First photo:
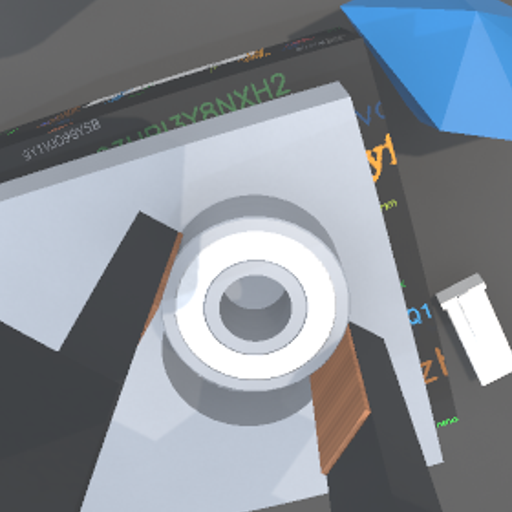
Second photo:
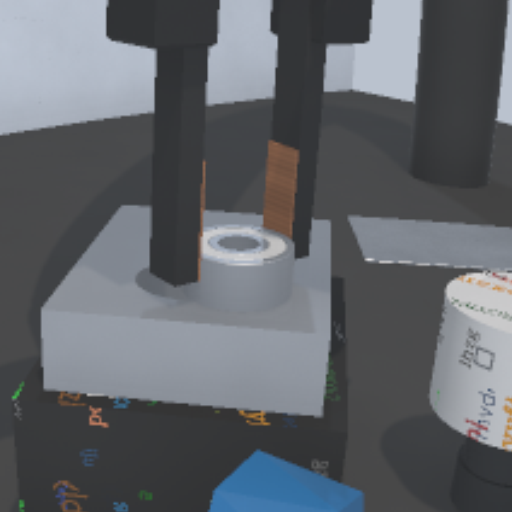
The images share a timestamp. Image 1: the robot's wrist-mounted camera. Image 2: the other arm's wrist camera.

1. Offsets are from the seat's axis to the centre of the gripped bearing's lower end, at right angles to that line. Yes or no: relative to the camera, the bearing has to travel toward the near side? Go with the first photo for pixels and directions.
No

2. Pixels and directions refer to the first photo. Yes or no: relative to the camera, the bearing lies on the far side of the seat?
No
